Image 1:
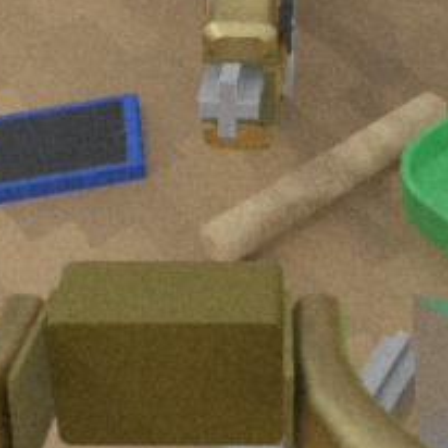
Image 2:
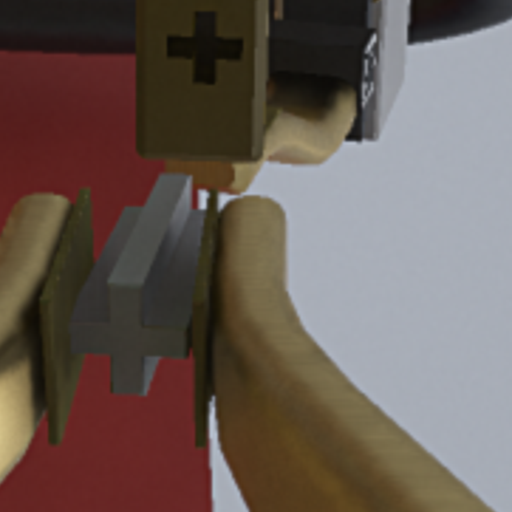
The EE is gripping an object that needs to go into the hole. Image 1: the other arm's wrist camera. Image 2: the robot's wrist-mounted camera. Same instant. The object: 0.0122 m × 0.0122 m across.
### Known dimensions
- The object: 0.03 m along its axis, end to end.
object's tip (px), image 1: [227, 110]
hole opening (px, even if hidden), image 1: [212, 310]
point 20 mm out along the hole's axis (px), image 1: [219, 236]
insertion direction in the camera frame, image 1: [0.00, 0.51, -0.86]
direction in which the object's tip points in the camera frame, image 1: [-0.03, 0.44, -0.90]
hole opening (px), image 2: [204, 48]
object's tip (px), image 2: [176, 221]
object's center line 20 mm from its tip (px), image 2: [145, 295]
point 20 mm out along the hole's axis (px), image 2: [196, 89]
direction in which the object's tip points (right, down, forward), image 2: [0.11, -0.31, 0.94]
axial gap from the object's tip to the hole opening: 65 mm
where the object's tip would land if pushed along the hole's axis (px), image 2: [208, 51]
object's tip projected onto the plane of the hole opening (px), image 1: [208, 306]
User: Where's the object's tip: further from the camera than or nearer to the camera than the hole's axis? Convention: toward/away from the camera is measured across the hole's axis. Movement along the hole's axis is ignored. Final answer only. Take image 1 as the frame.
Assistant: nearer
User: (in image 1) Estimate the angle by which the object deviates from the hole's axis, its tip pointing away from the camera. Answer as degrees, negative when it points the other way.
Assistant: -5
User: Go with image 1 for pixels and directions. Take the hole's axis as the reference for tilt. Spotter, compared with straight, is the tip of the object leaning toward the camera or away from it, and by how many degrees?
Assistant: Toward the camera, 5°
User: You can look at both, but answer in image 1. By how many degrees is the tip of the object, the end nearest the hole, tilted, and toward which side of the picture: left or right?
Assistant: 2° to the left
